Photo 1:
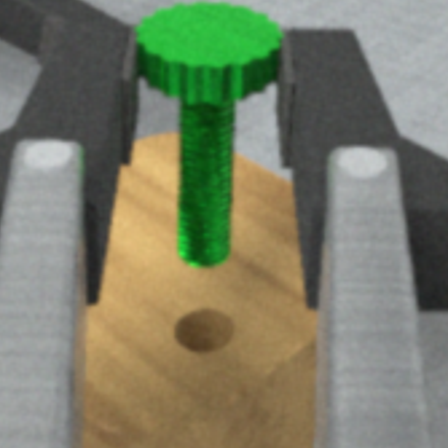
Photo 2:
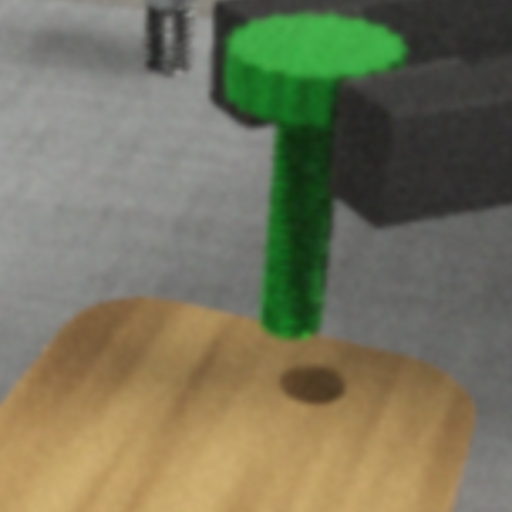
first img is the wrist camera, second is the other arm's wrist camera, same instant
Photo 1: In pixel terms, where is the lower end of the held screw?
[203, 252]
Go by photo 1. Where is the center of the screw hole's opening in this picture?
[204, 330]
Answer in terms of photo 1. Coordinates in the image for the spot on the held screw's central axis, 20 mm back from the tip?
[206, 132]
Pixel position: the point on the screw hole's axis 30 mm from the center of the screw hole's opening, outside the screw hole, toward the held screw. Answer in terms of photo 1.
[196, 152]
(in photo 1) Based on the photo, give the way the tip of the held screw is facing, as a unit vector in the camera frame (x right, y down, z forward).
[-0.03, 0.91, 0.40]
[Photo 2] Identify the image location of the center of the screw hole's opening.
[312, 384]
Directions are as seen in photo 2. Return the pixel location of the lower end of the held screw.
[290, 325]
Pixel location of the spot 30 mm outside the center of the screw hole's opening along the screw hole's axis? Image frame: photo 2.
[342, 175]
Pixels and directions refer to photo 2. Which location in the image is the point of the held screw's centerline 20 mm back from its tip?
[304, 176]
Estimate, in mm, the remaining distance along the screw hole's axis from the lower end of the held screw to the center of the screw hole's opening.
10.3 mm
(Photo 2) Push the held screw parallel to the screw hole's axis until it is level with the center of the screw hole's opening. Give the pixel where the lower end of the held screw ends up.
[282, 391]
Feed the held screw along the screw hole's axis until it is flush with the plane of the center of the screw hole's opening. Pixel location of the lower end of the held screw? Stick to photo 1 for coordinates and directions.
[206, 308]
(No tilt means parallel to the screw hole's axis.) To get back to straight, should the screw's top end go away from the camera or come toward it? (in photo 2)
Toward
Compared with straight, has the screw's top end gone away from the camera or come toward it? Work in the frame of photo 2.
Away
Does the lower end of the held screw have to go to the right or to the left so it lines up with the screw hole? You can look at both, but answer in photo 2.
right
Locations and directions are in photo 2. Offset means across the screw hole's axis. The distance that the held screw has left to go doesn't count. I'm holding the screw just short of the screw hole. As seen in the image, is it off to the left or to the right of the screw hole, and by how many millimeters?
To the left, 3.8 mm
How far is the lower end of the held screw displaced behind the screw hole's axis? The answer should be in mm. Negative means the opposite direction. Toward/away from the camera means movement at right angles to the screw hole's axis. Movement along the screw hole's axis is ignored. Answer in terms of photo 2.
-2.4
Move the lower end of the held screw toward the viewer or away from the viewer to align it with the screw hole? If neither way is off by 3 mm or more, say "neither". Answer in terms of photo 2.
neither
